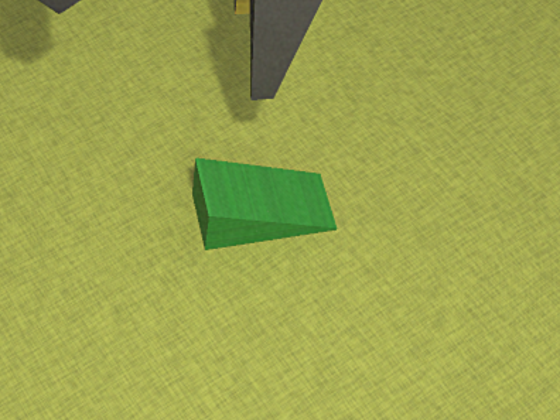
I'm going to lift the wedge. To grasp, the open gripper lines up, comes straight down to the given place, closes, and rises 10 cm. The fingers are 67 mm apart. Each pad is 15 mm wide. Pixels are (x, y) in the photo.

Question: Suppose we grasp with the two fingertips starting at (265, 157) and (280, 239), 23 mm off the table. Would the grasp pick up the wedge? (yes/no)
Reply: yes
